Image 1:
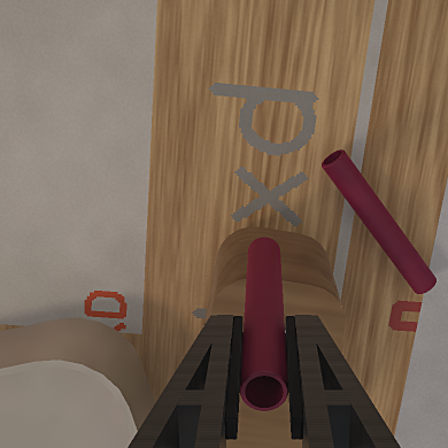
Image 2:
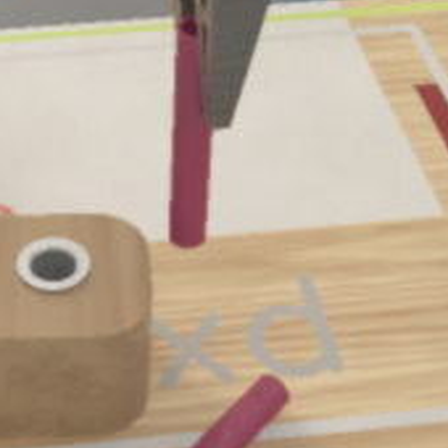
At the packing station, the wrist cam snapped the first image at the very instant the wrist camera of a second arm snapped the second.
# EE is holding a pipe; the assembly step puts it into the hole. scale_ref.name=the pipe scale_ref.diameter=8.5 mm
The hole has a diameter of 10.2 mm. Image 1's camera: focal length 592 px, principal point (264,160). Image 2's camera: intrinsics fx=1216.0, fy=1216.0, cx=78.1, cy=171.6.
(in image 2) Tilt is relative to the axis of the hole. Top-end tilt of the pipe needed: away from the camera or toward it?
The top end needs tilting 1.7° toward the camera.

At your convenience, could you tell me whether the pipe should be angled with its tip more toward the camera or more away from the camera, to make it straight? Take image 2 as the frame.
Away

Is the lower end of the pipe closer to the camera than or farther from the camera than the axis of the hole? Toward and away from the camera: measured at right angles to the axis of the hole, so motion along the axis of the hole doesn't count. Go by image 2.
farther

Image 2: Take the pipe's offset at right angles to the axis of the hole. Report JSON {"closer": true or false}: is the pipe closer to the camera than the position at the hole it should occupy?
{"closer": false}

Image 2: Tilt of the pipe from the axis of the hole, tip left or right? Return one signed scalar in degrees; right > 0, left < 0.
0.4
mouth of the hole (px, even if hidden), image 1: (269,350)
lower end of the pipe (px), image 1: (264,251)
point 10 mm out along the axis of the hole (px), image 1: (270,374)
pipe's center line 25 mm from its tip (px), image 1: (264,302)
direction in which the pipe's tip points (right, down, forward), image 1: [0.00, -0.30, 0.95]
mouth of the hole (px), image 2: (53,263)
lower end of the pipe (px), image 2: (187,235)
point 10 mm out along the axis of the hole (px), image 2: (52,229)
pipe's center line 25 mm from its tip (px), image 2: (191,147)
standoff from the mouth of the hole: 0.3 mm
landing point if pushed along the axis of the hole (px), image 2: (187,236)
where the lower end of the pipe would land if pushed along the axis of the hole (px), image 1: (264,251)

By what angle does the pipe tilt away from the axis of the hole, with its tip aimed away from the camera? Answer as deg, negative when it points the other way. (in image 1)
0.1
